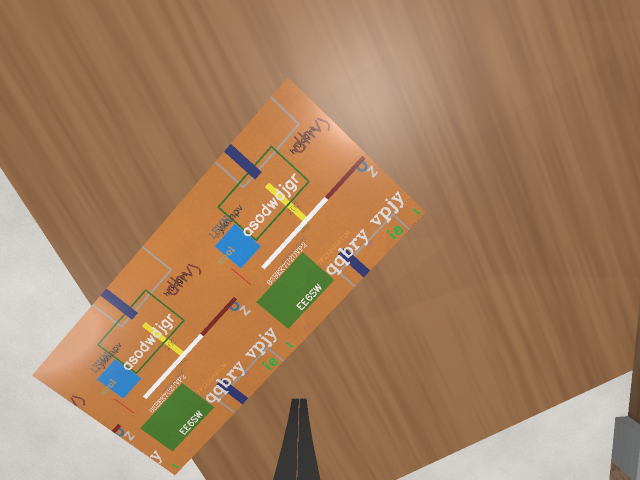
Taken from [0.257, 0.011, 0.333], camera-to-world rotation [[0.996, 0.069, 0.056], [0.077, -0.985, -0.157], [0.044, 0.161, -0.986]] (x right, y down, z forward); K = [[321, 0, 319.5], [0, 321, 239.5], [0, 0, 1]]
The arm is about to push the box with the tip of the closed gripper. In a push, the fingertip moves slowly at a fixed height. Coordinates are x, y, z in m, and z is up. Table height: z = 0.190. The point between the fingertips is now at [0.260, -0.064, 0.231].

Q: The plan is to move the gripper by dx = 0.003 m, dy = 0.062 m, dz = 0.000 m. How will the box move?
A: It slides, and turns counterclockwise by about 20° (seen from above).

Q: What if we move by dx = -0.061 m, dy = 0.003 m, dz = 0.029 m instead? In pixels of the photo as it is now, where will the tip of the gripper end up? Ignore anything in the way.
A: [54, 460]

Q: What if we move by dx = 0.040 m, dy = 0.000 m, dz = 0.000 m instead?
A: [410, 409]

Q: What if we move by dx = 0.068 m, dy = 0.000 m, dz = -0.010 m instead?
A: [472, 396]

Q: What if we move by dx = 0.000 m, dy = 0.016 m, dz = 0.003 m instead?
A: [302, 368]
